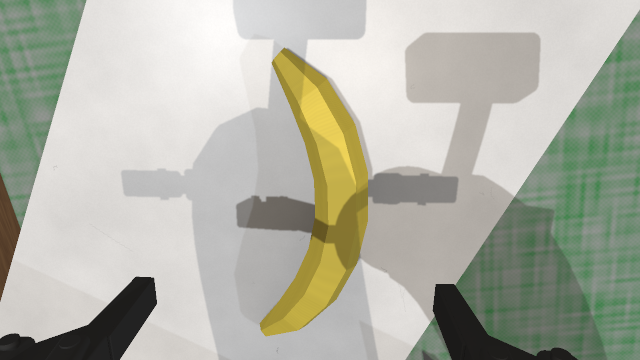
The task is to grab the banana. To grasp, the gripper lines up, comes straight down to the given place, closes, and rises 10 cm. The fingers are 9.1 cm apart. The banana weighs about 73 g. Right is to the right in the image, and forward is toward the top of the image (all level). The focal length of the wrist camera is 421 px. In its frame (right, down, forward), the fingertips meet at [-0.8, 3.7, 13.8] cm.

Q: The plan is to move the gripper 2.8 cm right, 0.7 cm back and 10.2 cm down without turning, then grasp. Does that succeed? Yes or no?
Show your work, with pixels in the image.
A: Open fingertips: [277, 202] and [439, 205]
Their height above the table: 0.6 cm
Way in: clear.
The fingers overlap it by 1.9 cm from their tips.
Width at the pads: 2.9 cm
Once gripped, the pads press on it head-on.
Weight: about 73 g
Center of mass: [324, 215], 1.1 cm horizontally from the middle of where it's gripped
The pads can hold that.
Answer: Yes

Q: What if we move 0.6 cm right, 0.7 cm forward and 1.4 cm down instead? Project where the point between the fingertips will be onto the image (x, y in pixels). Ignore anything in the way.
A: [314, 255]

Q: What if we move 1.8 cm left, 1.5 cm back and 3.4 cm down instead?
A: [257, 279]

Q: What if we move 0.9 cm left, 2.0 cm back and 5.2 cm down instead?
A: [283, 268]
